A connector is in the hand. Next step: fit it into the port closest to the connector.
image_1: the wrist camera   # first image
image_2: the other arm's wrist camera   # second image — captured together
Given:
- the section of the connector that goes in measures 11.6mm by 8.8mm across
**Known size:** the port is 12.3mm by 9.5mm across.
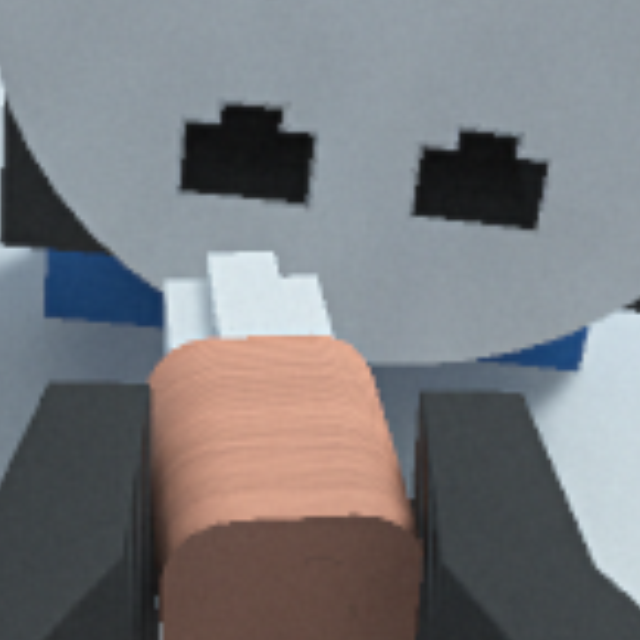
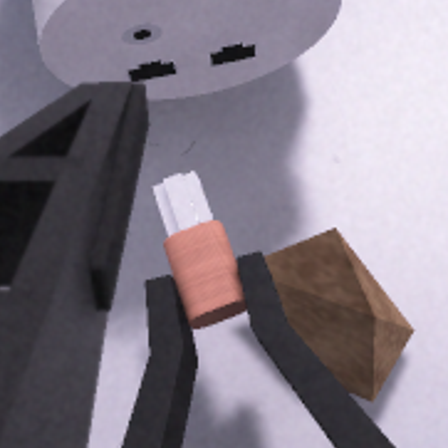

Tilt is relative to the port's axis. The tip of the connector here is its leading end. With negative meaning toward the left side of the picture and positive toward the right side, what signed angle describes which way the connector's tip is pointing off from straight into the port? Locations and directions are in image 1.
-7°
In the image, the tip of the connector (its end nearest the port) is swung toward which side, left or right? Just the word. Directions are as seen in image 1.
left
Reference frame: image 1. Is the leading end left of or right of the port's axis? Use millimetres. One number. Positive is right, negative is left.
0.5
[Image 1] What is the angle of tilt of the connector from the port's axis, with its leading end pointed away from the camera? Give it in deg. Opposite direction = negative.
0
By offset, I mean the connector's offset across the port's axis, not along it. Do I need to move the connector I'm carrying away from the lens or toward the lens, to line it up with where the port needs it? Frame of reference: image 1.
I need to move it away from the lens.
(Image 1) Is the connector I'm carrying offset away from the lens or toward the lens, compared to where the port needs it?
It's offset toward the lens.
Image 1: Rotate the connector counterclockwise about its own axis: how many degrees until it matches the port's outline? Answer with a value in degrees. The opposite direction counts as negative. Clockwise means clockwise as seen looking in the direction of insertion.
-5
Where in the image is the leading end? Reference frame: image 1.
(240, 315)
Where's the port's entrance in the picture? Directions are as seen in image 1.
(246, 162)
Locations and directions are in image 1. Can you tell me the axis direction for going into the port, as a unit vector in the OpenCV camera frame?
[0.02, -0.57, 0.82]
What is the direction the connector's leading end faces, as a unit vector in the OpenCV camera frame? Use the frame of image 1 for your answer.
[-0.10, -0.58, 0.81]
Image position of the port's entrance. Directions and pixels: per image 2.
(152, 72)
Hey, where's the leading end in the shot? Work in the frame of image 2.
(175, 182)
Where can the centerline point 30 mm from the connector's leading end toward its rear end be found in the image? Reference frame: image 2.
(211, 289)
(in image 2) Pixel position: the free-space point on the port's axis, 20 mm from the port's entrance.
(165, 137)
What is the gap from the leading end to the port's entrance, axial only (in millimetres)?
33.5 mm
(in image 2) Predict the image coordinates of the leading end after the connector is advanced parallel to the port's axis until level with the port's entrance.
(153, 70)
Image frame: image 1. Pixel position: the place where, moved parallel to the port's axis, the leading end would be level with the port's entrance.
(252, 154)
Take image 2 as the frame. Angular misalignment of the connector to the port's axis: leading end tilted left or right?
left
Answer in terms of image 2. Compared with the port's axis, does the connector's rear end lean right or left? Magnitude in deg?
right, 7°
